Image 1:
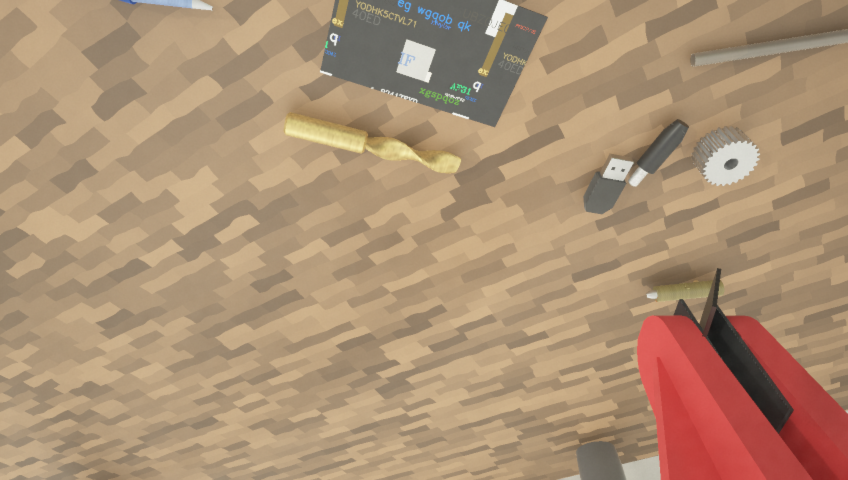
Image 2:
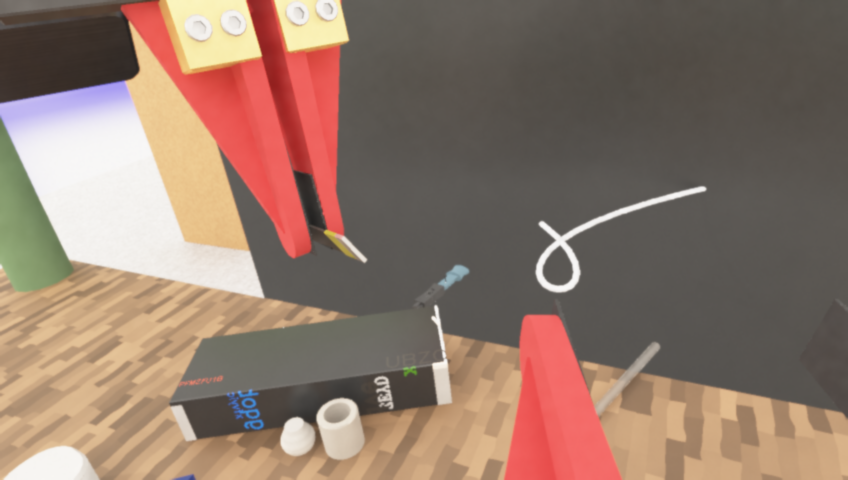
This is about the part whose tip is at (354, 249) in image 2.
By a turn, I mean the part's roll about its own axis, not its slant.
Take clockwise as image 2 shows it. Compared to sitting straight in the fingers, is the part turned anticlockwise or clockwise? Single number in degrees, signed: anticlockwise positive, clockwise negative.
29
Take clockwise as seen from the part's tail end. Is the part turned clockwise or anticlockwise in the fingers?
Clockwise
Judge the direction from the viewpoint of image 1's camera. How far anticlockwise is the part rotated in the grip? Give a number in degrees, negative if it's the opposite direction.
-29
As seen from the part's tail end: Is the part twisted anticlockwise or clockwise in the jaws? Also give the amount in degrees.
Clockwise, 29 deg
